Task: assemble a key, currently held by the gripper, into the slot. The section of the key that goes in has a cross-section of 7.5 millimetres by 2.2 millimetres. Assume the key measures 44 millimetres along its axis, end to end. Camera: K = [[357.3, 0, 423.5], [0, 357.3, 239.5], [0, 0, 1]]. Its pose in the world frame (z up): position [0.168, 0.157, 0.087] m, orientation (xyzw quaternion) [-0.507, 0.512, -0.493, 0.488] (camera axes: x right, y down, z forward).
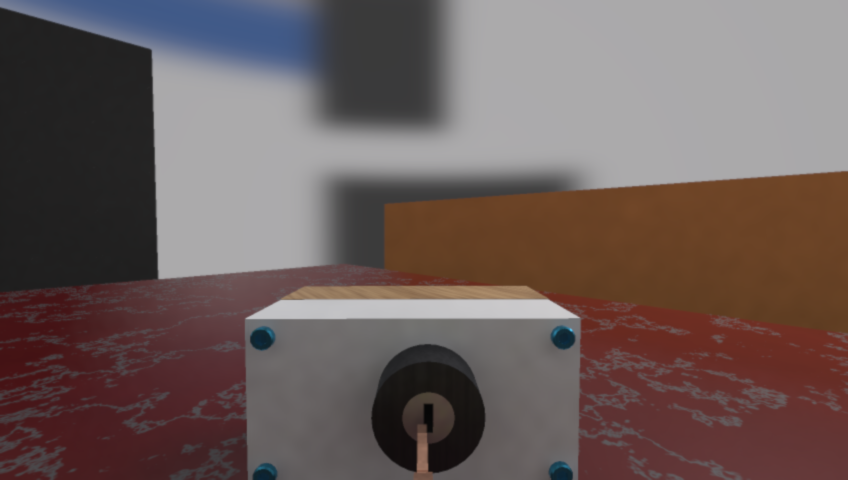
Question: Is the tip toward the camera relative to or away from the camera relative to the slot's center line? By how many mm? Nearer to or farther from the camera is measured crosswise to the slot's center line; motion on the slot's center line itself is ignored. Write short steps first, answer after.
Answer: Tip at [421, 428], slot at [428, 418]
Gap along the axis ≈ 2.2 mm
Pushed straight in, it lands at [421, 423]
Its miss has a component of 5.7 px away from the camera
Scale that way ≈ 3.77 px/mm
Offset = 5.7 / 3.77 = 1.5 mm
Answer: 1.5 mm away
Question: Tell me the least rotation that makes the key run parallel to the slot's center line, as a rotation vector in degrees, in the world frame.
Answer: [0, 0, 0]
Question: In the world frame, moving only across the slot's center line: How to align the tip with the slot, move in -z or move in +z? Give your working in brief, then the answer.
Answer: Move right ≈ 1.7 mm, along [0.00, -1.00, 0.02]
Move away from the camera ≈ -1.5 mm, along [0.00, -0.02, -1.00]
z: 1.7 × 0.02 + -1.5 × -1.0 = 1.5 mm
Answer: +z
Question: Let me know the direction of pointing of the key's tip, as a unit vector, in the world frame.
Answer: [1.00, 0.00, 0.00]
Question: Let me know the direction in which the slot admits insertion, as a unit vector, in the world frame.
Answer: [1.00, 0.00, 0.00]
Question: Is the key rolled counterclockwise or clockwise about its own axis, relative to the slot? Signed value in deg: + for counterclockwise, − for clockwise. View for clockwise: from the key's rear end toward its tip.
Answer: 0
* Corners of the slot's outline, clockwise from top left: [423, 403], [433, 403], [433, 432], [423, 432]
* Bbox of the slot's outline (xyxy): [423, 403, 433, 432]
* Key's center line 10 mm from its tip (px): [422, 453]
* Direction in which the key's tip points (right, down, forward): [-0.01, -0.03, 1.00]
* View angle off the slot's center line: 29 deg
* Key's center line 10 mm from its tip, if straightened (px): [422, 453]
